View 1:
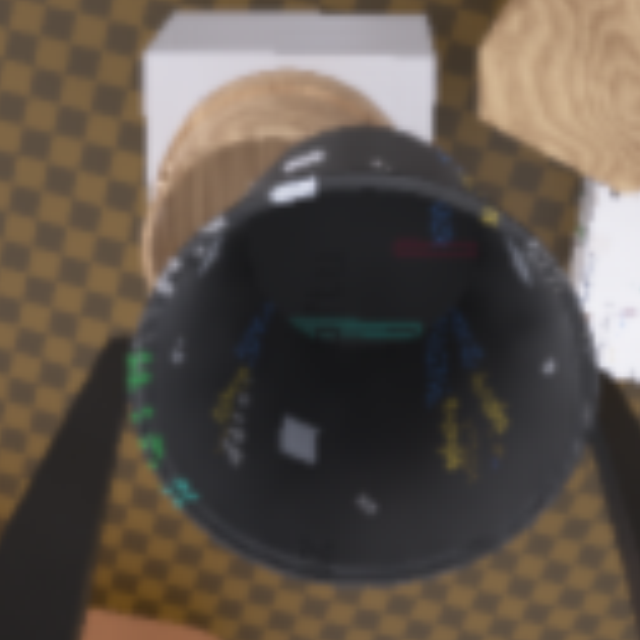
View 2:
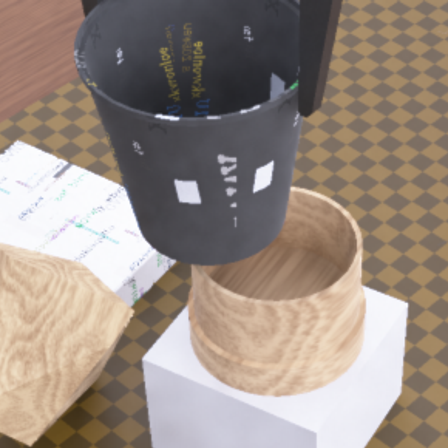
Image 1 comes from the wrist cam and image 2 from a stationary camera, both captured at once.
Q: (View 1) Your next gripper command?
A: Shift the held cup 16 mm left and 10 mm to the far side. Then slide it straight in.
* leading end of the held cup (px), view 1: (363, 240)
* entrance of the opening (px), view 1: (275, 256)
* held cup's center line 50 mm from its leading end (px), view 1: (363, 360)
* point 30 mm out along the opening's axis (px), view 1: (262, 322)
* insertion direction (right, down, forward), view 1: [0.09, -0.40, 0.91]
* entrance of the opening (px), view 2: (276, 243)
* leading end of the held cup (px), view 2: (211, 213)
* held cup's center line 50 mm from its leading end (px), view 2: (200, 77)
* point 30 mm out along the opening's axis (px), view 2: (275, 167)
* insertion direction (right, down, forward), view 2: [-0.02, 0.67, 0.75]
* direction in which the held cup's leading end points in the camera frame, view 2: [0.00, 0.66, 0.75]
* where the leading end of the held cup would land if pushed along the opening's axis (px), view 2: (213, 241)
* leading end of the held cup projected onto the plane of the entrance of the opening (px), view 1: (364, 218)
